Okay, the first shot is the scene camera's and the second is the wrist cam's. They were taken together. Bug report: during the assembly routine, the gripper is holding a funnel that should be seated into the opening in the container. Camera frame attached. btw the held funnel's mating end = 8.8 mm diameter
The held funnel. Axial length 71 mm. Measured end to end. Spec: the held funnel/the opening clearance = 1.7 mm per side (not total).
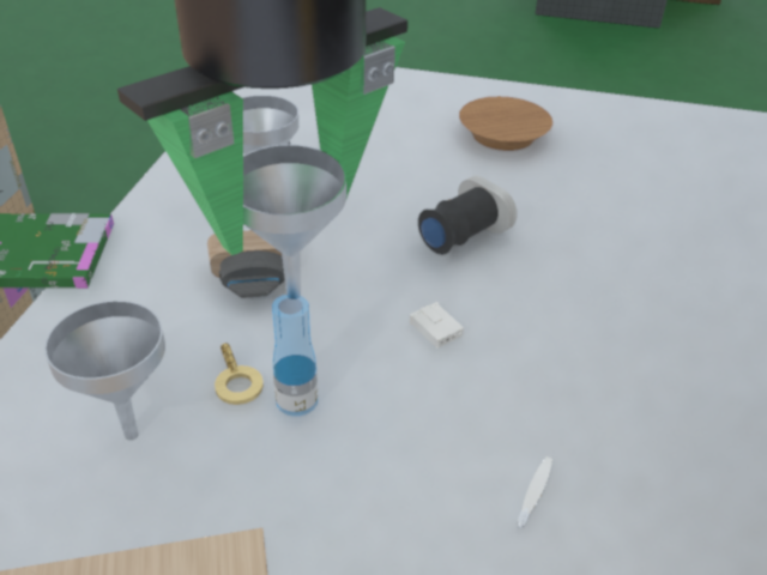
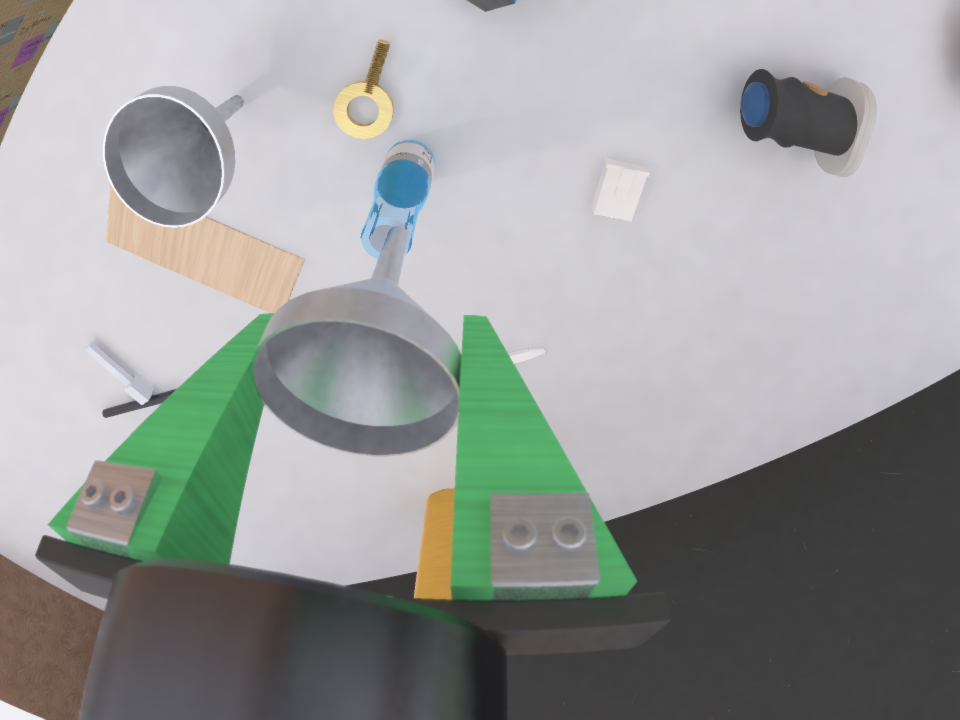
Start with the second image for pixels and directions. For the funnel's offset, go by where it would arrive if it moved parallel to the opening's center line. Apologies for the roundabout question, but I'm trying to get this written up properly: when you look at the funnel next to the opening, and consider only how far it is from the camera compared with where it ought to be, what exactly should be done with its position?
Move it farther from the camera
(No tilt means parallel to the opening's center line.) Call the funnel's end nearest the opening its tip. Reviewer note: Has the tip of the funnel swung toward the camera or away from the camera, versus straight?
The tip has swung 3° toward the camera.
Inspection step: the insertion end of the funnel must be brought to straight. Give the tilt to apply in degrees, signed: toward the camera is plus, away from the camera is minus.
-3°
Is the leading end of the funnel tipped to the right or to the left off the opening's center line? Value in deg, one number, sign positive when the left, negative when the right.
-1
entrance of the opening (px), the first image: [290, 305]
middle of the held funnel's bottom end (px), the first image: [293, 294]
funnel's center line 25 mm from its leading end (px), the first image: [291, 257]
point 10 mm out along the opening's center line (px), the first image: [289, 290]
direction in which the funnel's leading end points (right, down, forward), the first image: [-0.03, 0.73, 0.69]
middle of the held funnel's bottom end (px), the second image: [398, 234]
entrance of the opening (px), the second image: [386, 239]
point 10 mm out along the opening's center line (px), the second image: [381, 255]
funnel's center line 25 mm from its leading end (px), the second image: [385, 279]
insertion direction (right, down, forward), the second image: [0.00, -0.71, 0.71]
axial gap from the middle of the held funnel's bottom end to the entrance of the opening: 2.3 mm
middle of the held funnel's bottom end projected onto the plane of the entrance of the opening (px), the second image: [399, 231]
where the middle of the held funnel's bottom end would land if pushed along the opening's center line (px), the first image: [294, 298]
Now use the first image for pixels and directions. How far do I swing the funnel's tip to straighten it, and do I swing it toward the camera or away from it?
3°, toward the camera
